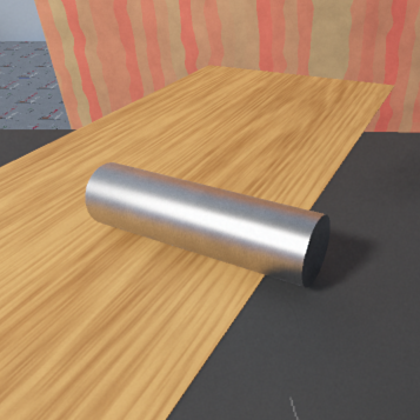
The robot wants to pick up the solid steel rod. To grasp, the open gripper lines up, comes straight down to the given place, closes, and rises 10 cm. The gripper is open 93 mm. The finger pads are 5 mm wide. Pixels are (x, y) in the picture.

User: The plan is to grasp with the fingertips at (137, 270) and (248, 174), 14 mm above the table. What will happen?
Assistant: It's held firmly, and lifts cleanly.
